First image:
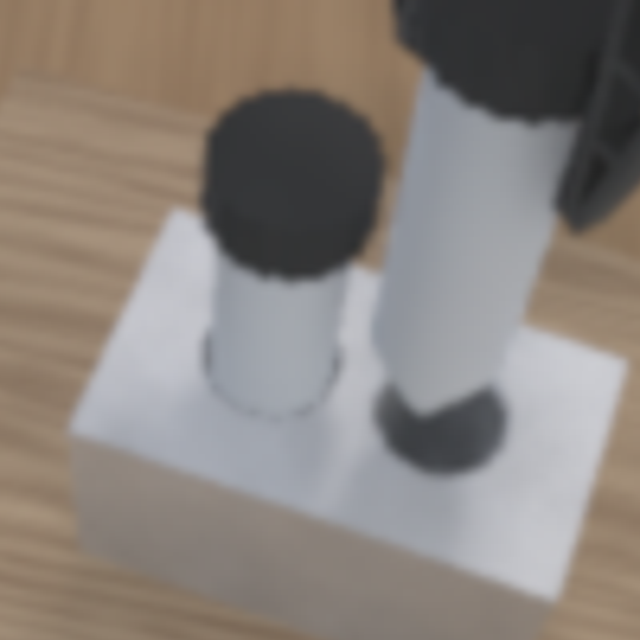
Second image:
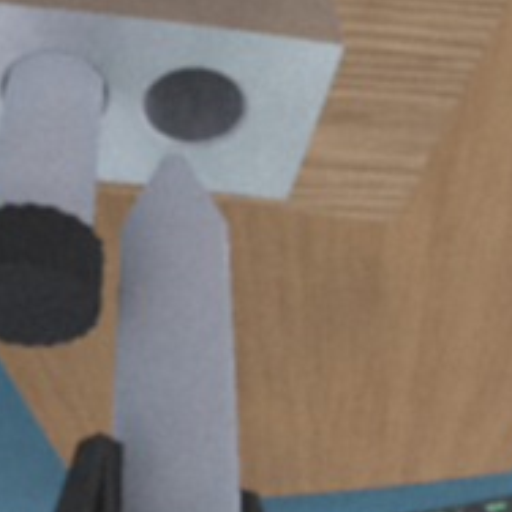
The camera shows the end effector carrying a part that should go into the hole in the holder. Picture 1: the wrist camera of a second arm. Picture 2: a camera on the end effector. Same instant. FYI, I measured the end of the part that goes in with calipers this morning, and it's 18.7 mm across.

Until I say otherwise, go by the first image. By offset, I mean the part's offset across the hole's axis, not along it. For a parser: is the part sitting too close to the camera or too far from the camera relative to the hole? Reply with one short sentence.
It is too close to the camera.
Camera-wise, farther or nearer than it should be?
Nearer
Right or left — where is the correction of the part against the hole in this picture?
Right
